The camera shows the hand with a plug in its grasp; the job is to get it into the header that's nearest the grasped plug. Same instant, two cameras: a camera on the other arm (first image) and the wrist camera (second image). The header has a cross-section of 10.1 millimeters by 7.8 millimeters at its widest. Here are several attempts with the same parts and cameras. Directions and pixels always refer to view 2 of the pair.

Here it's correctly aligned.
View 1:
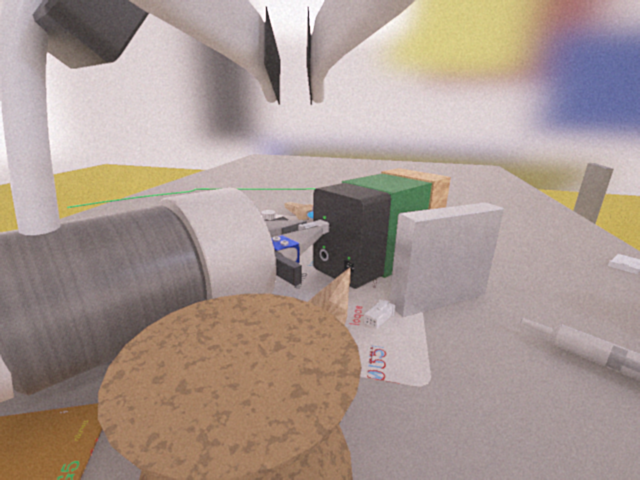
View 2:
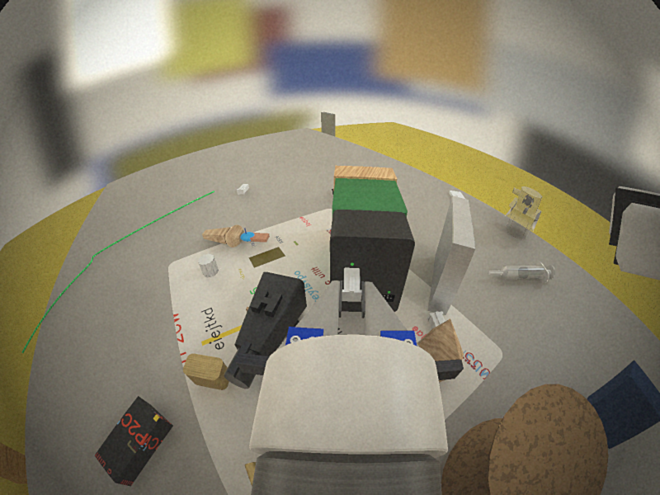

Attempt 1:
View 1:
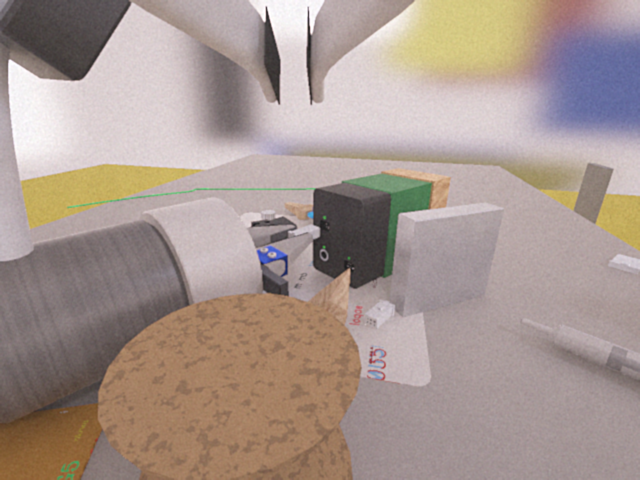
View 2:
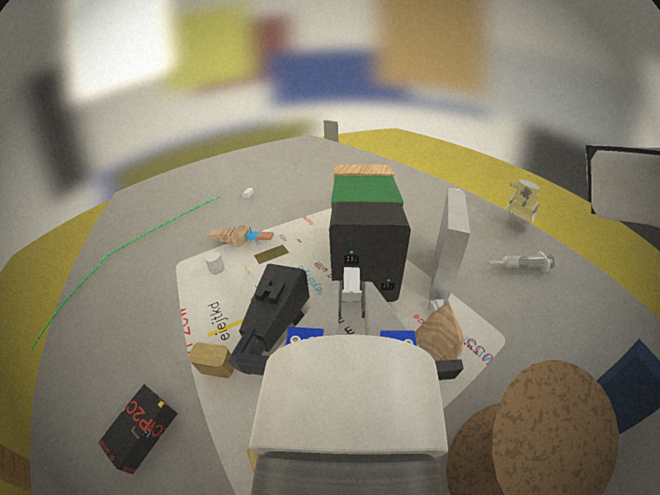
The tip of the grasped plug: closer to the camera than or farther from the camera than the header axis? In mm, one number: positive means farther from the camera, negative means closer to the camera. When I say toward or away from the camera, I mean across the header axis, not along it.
1
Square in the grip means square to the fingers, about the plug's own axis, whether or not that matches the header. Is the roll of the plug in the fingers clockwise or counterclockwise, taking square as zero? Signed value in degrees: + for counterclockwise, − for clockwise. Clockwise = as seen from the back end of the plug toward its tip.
0
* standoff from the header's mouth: 10 mm

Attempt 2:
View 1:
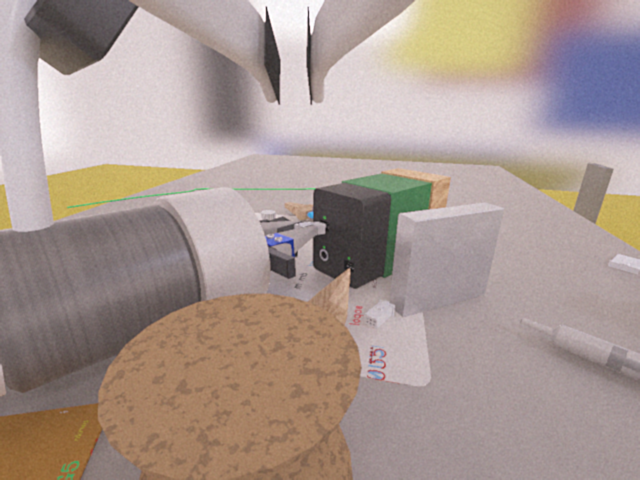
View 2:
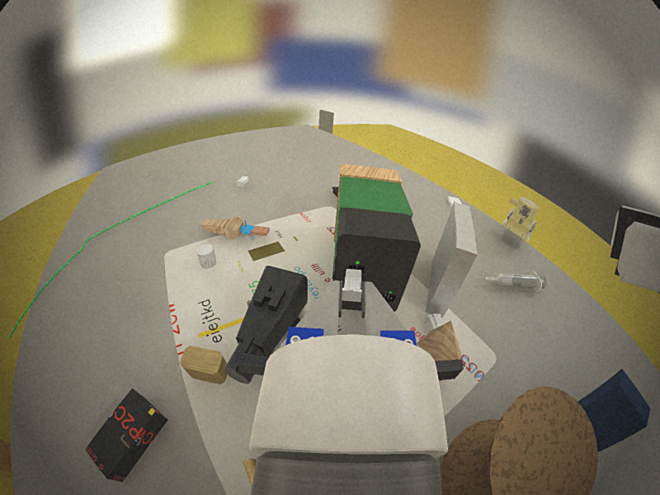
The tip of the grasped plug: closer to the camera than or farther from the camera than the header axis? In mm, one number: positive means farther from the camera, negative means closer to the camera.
1
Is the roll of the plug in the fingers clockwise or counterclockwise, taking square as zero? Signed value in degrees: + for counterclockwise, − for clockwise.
0
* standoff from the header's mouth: 2 mm

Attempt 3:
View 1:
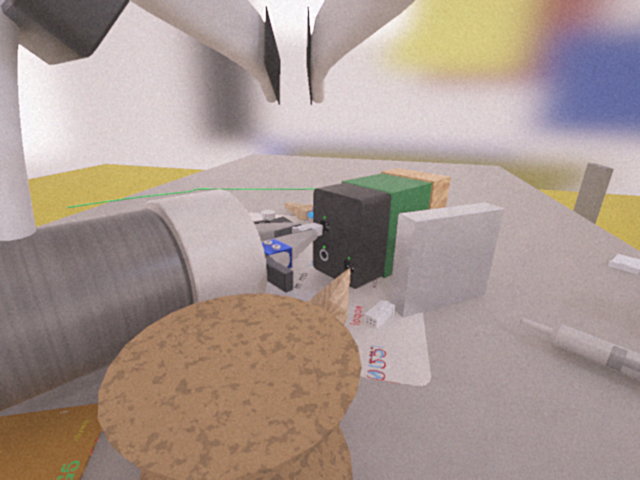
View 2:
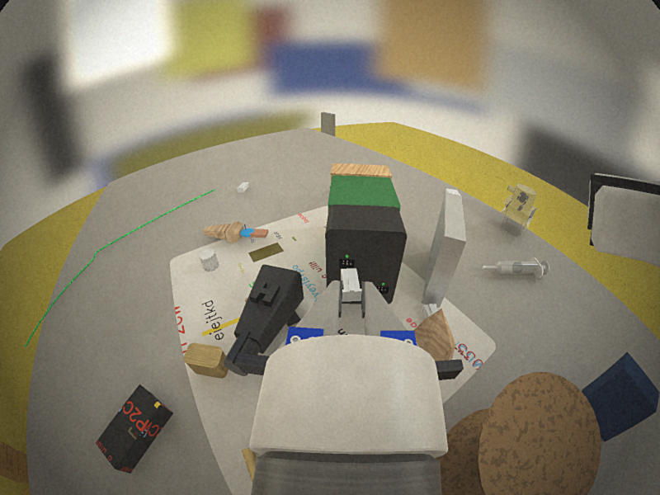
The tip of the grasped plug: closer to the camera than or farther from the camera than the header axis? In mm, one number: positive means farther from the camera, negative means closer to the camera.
0
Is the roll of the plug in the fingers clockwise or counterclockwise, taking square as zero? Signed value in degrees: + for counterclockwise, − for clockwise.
0
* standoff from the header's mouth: 9 mm

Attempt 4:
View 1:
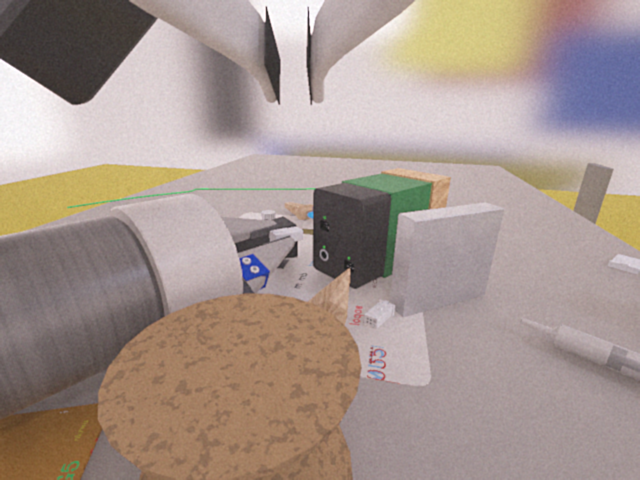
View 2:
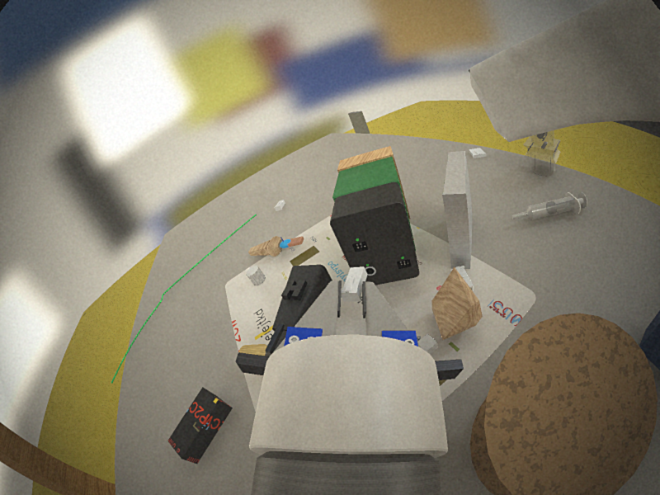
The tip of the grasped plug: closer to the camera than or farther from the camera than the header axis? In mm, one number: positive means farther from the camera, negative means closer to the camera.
0
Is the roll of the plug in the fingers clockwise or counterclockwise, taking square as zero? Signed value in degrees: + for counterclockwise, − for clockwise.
23
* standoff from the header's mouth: 25 mm
